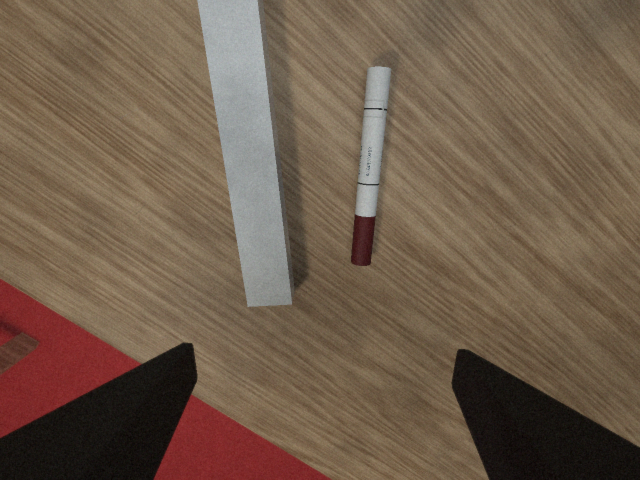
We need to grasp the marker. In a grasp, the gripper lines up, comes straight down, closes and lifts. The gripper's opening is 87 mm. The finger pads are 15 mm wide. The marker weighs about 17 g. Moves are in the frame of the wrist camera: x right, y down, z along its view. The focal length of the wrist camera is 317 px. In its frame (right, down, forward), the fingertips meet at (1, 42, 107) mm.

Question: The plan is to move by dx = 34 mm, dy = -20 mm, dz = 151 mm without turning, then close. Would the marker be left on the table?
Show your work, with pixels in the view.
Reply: Open fingertips: (310, 265) and (417, 267)
Their height above the table: 8 mm
Way in: clear.
The fingers overlap it by 8 mm from their tips.
Width at the pads: 15 mm
Once gripped, the pads press on it about 5° from head-on.
Weight: about 17 g
Center of mass: (369, 175), 68 mm horizontally from the middle of where it's gripped
The pads can hold that.
Answer: No
